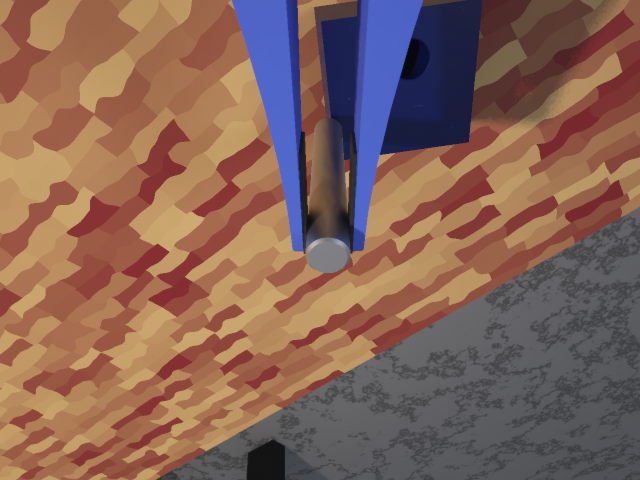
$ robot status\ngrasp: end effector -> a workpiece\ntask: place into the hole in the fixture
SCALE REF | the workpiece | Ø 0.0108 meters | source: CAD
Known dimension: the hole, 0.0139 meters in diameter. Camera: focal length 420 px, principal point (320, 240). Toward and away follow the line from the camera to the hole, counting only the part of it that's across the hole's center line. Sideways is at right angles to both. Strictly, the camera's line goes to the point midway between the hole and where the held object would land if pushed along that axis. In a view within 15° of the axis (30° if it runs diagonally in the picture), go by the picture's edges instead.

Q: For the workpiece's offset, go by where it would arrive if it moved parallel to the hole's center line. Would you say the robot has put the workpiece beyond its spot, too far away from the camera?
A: Yes
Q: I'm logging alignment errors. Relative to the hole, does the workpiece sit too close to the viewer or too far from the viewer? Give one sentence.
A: It sits too far from the viewer.
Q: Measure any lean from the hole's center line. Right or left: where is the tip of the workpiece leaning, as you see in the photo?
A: right
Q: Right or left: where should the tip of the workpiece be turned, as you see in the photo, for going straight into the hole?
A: left
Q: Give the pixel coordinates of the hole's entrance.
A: (410, 60)
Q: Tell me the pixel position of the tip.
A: (328, 130)
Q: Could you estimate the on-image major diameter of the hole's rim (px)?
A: 42
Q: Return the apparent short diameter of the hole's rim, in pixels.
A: 36
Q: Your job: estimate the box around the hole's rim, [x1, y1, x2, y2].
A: [392, 39, 429, 80]
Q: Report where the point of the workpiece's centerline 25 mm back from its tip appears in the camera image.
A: (328, 158)
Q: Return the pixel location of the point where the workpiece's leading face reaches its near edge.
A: (322, 120)
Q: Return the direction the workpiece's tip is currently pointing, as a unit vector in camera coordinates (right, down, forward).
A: [0.02, -0.59, 0.81]
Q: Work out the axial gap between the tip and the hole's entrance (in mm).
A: 2.6
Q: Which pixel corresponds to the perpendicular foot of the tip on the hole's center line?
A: (412, 62)
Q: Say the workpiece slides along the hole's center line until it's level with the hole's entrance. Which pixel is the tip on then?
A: (327, 128)
